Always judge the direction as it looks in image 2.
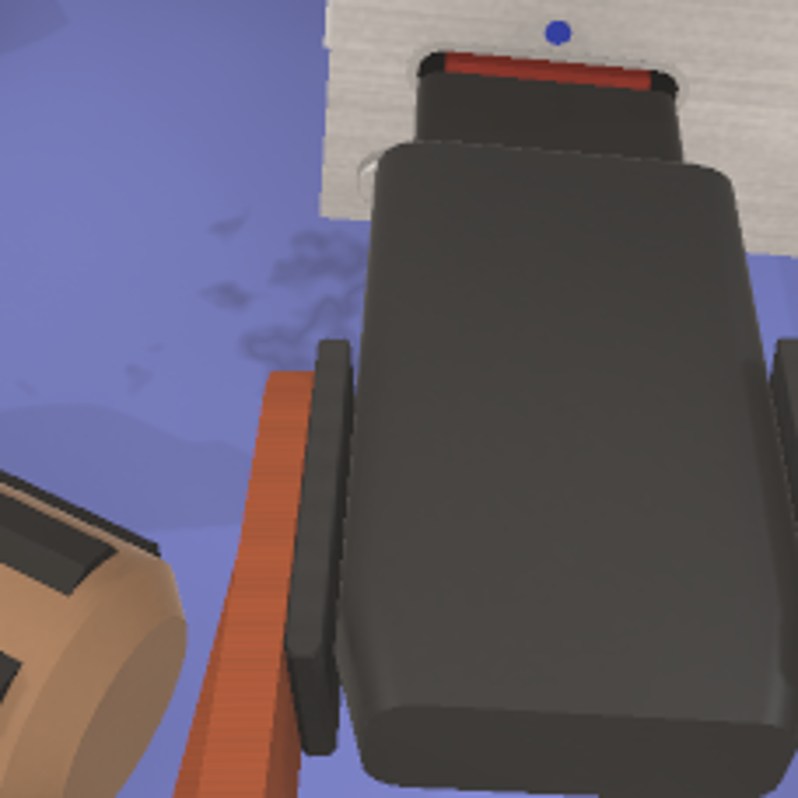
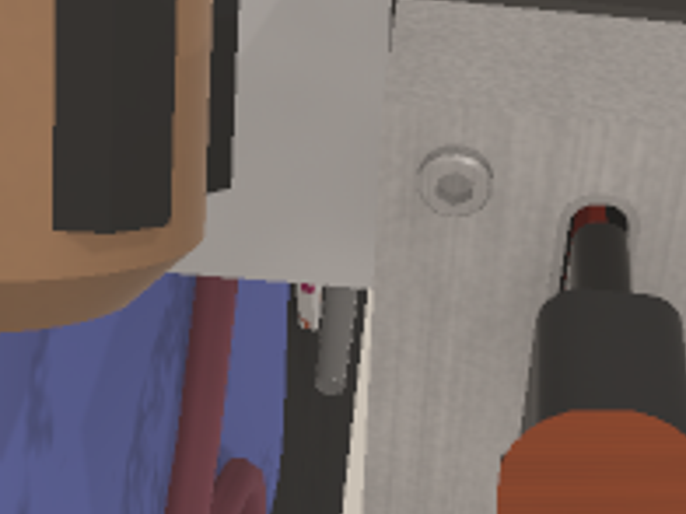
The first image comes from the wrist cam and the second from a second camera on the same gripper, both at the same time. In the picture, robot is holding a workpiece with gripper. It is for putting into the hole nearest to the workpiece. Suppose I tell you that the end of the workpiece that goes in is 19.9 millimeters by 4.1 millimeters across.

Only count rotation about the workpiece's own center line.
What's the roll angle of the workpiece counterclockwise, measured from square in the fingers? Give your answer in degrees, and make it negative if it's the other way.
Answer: -7

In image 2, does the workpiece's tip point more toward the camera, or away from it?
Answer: away

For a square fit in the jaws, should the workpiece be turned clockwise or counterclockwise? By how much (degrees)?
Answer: counterclockwise, 7°
